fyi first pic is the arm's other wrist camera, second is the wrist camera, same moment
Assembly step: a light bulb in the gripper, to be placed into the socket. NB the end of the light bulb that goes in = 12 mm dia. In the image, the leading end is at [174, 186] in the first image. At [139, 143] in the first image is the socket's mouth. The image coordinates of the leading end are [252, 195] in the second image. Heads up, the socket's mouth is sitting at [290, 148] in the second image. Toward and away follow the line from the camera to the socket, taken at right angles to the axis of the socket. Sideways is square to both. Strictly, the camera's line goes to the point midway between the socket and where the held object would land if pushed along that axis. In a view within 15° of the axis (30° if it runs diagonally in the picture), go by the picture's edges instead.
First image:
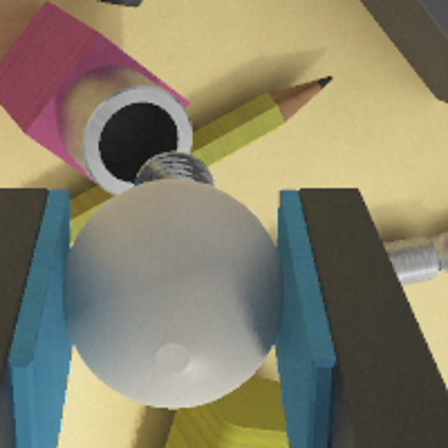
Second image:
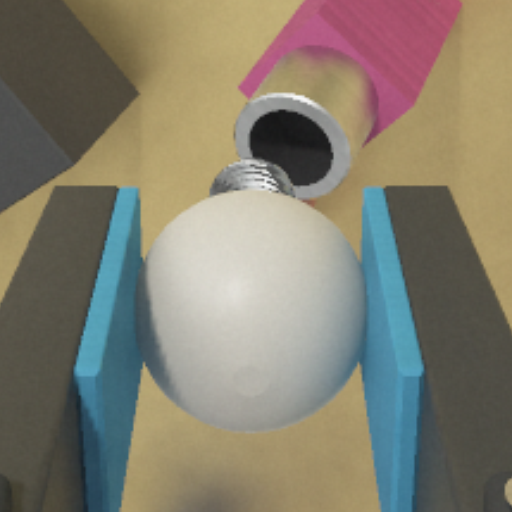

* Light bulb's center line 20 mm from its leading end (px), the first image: [173, 258]
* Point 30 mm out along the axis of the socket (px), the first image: [210, 203]
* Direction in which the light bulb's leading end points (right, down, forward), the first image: [0.00, -0.35, 0.94]
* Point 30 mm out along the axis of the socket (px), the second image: [214, 270]
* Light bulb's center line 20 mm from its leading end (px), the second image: [251, 273]
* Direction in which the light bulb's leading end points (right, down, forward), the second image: [0.00, -0.35, 0.94]
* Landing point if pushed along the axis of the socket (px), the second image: [290, 136]
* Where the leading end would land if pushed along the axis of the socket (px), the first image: [139, 156]

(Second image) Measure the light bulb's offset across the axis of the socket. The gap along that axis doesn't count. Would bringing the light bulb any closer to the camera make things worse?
Yes

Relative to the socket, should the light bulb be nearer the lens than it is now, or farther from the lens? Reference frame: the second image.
Farther

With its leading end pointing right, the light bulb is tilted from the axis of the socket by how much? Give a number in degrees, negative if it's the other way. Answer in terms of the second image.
-14

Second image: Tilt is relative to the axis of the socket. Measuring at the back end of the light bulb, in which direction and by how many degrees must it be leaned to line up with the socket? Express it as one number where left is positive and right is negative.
+14°

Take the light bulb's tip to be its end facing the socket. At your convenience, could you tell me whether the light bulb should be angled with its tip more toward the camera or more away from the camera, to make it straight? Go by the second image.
Toward

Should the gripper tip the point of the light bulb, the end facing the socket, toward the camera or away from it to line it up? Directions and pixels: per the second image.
Toward the camera
